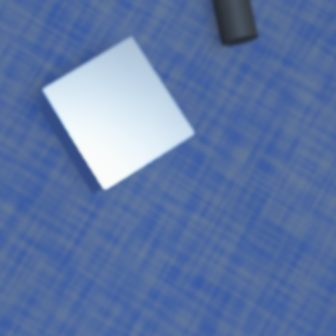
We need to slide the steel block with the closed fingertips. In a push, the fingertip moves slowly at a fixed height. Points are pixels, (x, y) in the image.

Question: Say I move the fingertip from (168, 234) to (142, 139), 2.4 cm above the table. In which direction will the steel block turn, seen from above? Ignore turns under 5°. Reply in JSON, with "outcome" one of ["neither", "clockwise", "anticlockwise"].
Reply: {"outcome": "anticlockwise"}

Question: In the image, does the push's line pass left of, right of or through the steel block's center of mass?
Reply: Right of it

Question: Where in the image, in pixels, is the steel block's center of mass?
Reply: (110, 120)

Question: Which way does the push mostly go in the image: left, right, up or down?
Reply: up
